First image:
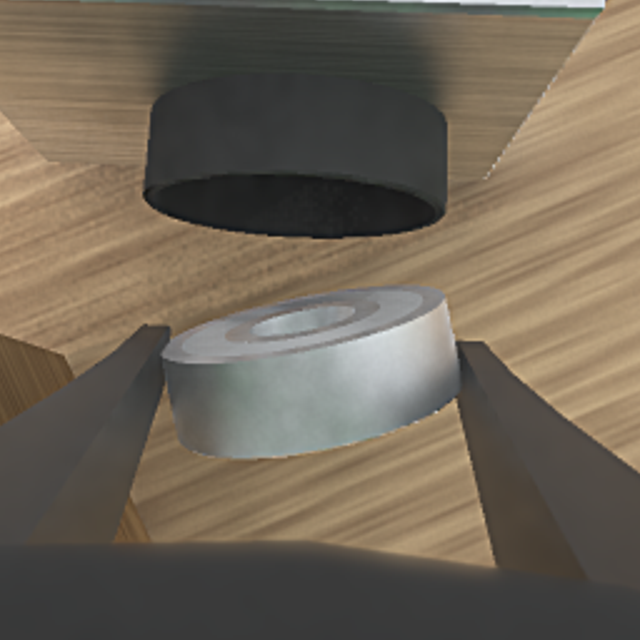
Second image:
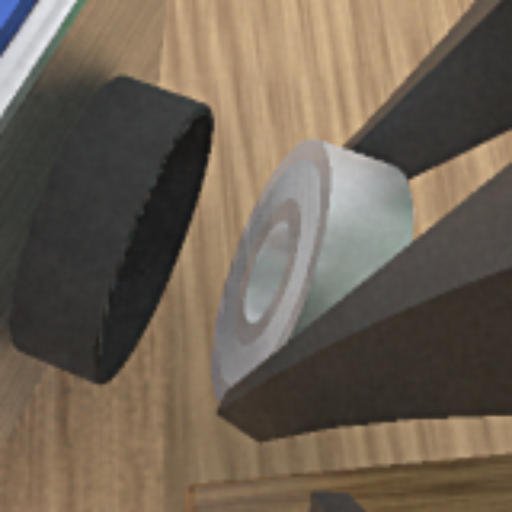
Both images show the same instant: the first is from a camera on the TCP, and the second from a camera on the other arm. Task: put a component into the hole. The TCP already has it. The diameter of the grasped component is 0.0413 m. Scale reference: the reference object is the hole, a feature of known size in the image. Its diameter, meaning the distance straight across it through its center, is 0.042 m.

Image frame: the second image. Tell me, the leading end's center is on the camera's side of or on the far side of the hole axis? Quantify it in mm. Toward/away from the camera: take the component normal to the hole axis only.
0 mm

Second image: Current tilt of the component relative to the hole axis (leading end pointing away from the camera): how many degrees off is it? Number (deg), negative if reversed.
-22

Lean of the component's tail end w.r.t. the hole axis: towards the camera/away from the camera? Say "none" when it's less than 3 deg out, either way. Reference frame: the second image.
Away

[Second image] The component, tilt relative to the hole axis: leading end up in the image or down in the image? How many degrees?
Down, 2 deg

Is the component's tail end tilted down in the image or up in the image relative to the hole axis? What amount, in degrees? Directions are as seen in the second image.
Up, 2 deg

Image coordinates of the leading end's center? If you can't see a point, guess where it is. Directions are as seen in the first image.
(301, 320)

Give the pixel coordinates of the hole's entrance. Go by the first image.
(293, 210)

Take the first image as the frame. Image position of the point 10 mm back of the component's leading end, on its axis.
(315, 388)

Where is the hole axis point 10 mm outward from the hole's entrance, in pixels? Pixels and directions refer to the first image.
(290, 276)

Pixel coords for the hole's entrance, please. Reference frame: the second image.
(157, 246)

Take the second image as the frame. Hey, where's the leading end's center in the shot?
(266, 272)

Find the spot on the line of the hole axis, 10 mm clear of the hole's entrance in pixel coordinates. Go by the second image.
(220, 271)

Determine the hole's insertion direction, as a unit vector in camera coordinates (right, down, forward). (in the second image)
[-0.90, -0.35, 0.26]

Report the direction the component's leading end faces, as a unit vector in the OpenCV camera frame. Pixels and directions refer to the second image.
[-0.94, -0.31, -0.12]

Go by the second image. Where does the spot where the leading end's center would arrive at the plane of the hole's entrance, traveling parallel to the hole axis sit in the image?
(163, 232)

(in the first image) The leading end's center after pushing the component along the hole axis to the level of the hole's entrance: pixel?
(307, 209)

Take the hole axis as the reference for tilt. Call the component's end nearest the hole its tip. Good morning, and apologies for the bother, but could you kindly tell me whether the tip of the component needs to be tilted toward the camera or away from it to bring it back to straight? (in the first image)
Away
